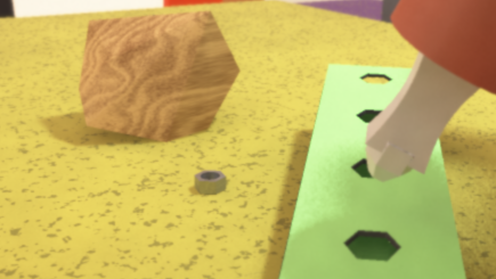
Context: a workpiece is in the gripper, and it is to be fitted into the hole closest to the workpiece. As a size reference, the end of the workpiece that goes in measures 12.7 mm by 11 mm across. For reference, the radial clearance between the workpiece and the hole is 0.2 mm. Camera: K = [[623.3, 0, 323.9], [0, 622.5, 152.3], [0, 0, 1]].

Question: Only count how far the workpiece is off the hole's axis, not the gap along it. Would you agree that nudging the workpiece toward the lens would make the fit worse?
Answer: No

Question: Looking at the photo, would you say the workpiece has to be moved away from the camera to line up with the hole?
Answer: No

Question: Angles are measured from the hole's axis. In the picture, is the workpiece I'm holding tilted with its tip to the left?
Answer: Yes

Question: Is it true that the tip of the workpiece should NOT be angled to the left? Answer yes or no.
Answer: yes

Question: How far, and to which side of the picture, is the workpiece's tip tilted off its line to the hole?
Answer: 25° to the left
